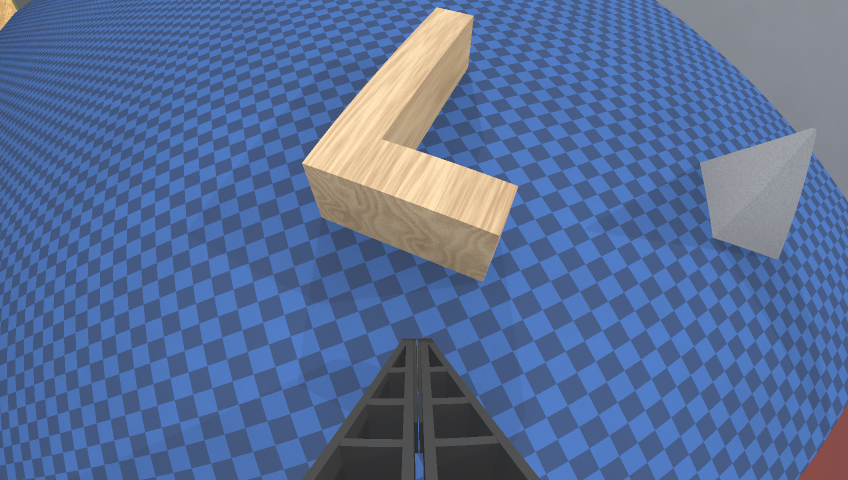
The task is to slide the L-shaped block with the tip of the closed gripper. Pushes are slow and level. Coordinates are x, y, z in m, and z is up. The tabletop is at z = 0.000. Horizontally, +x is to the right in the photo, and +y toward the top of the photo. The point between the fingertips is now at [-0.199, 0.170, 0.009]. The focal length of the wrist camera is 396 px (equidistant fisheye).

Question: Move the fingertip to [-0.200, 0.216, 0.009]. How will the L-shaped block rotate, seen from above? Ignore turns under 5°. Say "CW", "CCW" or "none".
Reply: none
